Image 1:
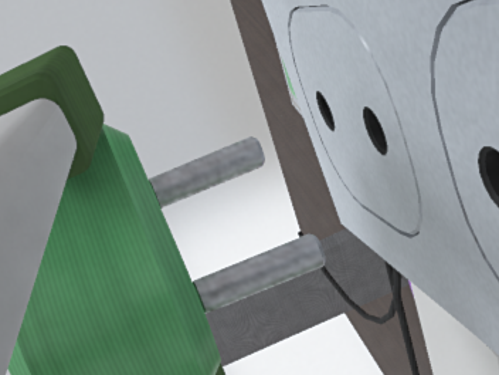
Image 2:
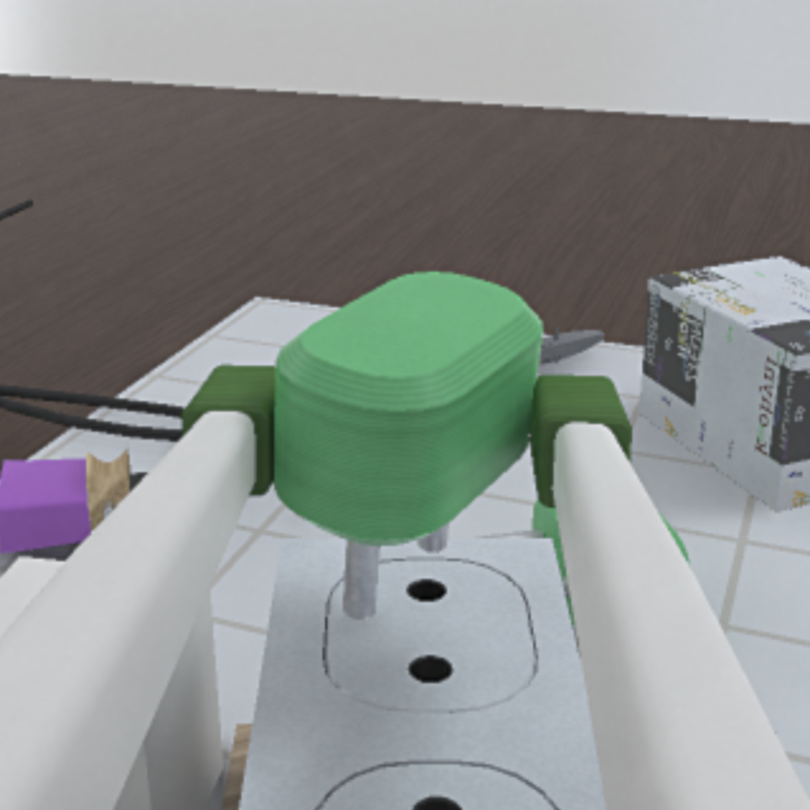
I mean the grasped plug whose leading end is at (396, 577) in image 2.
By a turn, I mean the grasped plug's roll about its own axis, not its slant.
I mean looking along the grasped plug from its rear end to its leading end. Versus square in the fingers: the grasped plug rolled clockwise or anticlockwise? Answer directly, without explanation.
clockwise
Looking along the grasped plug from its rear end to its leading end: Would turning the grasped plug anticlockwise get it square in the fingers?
yes
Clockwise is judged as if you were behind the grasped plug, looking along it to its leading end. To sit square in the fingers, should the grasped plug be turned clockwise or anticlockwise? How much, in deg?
anticlockwise, 28°
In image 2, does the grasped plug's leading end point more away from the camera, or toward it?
away
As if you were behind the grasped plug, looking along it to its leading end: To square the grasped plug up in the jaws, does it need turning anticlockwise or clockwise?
anticlockwise
